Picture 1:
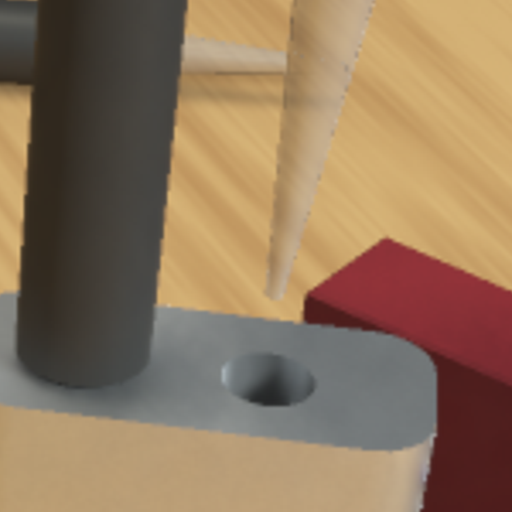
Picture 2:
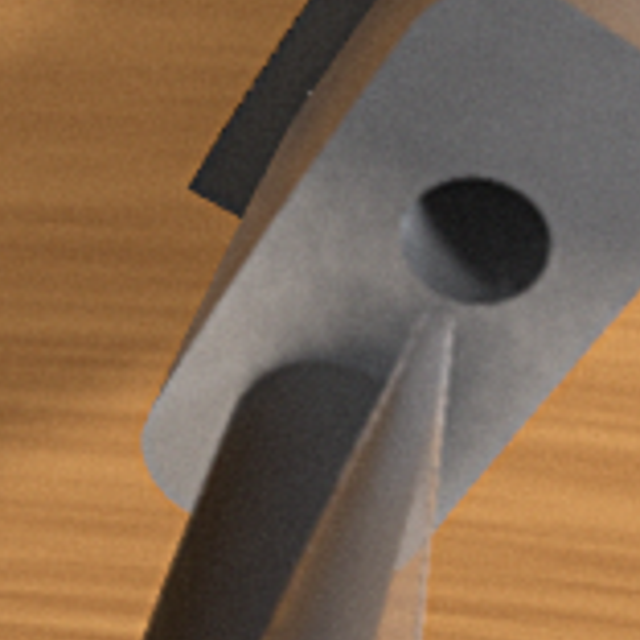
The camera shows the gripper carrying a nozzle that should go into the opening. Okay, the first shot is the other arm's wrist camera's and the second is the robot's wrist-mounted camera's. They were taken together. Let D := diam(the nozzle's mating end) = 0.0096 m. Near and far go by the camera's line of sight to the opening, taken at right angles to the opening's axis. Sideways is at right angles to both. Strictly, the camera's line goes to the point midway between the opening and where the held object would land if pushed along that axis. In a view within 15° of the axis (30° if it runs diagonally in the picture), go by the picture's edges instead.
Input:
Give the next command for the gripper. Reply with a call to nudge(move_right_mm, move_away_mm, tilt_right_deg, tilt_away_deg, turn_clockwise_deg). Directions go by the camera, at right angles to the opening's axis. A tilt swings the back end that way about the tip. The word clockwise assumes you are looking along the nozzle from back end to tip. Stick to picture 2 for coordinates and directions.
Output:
nudge(0.8, -0.4, 0, 3, 0)
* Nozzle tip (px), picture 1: (273, 295)
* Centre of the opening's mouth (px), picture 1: (268, 379)
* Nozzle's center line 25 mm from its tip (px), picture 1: (316, 80)
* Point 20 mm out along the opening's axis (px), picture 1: (291, 216)
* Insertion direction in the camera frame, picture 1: [-0.11, 0.80, 0.59]
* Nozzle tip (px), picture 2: (437, 321)
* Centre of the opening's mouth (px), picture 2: (475, 242)
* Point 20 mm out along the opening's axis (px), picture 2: (425, 408)
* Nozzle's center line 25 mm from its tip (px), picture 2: (370, 551)
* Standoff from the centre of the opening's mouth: 10 mm
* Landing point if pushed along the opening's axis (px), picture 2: (462, 243)
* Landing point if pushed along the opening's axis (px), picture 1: (262, 375)

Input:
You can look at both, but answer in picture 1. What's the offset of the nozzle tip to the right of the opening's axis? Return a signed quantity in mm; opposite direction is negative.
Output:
-1

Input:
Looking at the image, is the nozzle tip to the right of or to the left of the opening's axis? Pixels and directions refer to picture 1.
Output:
Left

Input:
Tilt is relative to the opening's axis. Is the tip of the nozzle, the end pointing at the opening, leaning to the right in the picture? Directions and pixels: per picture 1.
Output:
No

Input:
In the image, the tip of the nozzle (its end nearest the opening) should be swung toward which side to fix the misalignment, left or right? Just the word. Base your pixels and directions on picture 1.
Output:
right
